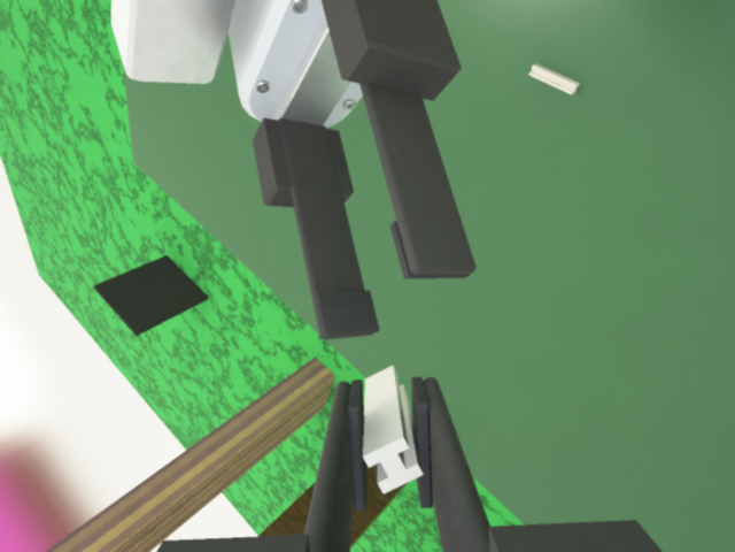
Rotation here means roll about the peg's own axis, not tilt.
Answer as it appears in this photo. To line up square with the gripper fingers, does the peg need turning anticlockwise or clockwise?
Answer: Clockwise

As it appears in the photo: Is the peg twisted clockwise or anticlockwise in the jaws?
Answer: Anticlockwise

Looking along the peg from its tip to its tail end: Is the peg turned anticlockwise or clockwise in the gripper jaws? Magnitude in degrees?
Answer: Clockwise, 25 degrees
